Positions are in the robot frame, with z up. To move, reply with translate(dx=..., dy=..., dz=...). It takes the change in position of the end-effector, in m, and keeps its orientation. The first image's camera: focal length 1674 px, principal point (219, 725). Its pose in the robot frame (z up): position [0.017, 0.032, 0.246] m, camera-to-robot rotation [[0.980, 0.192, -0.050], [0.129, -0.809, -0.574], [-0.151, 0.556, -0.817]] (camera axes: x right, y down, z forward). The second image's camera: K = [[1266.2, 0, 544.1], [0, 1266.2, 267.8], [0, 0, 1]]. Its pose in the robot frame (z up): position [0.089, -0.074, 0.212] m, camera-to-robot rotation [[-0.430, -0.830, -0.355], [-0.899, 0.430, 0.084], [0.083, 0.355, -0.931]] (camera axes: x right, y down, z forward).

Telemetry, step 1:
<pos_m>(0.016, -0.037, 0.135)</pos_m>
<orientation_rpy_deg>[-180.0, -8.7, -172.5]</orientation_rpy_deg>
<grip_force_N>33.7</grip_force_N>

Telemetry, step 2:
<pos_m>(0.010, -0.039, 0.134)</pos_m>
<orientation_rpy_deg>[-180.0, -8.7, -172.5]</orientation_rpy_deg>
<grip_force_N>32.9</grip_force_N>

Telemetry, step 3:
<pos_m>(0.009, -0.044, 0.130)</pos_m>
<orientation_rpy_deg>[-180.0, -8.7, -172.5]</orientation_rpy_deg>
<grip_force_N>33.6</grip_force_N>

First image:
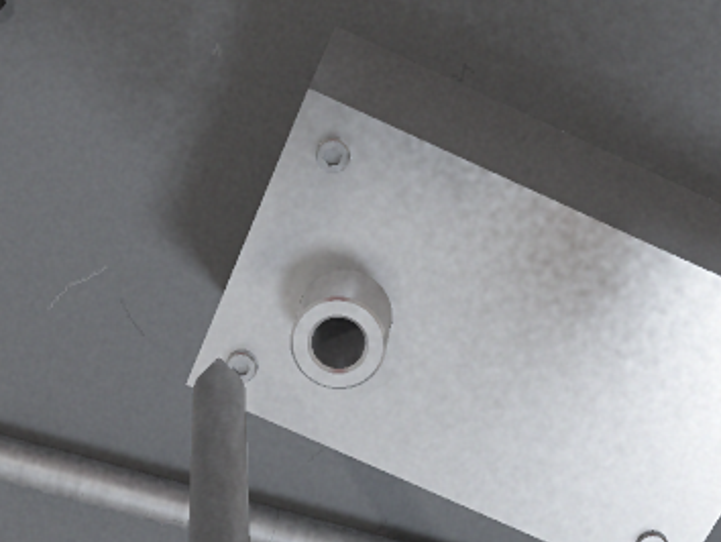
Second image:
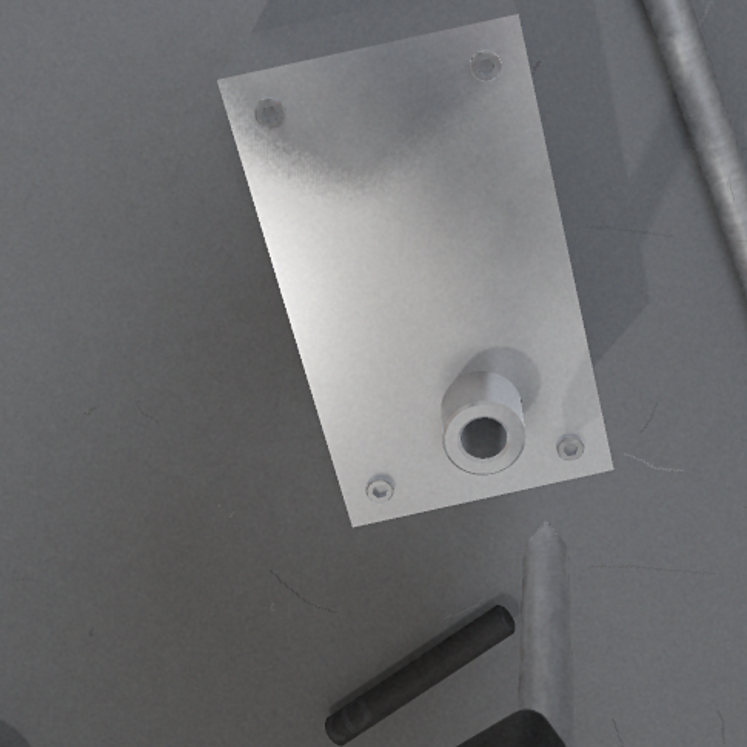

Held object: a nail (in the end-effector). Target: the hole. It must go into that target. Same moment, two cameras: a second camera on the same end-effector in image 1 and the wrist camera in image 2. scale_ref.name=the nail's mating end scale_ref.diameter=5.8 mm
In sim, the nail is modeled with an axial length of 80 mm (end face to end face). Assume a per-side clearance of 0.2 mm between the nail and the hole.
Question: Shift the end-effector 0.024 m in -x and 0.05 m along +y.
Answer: translate(dx=-0.024, dy=0.050, dz=0.000)

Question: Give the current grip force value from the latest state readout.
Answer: 33.6 N

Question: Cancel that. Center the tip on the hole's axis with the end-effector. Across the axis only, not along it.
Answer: translate(dx=0.013, dy=0.003, dz=0.000)

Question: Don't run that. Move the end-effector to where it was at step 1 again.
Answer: translate(dx=0.007, dy=0.007, dz=0.005)
